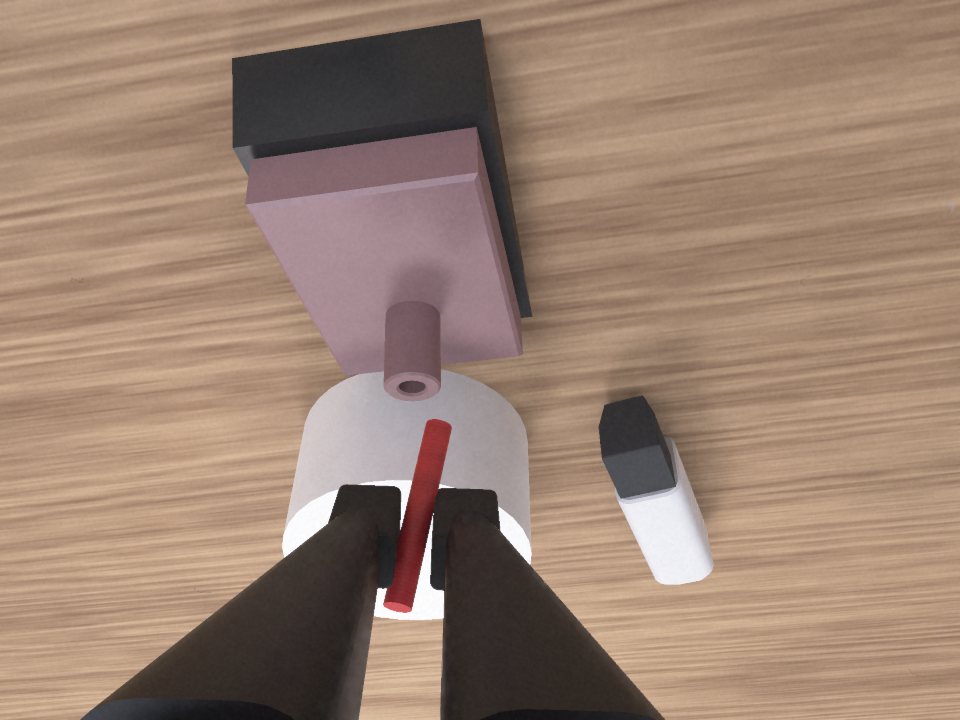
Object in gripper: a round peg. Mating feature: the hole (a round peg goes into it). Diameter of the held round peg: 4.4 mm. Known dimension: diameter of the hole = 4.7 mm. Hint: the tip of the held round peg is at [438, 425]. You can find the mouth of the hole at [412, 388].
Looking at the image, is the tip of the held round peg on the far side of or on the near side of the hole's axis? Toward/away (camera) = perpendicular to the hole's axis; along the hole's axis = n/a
Near side
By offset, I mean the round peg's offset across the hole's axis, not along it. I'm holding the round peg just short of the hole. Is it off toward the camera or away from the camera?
It's off toward the camera.
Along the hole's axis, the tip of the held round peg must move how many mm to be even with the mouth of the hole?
9.1 mm
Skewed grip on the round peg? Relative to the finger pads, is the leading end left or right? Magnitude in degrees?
9° right
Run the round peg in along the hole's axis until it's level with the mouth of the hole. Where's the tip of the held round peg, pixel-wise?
[438, 378]
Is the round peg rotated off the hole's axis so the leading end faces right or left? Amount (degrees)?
12° right
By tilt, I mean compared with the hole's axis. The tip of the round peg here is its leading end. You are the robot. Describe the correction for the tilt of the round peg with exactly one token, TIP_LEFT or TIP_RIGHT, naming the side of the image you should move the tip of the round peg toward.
TIP_LEFT
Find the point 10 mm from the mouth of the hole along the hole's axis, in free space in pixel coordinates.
[411, 440]
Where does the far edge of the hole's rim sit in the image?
[412, 395]
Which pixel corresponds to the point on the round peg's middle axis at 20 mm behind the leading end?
[413, 538]
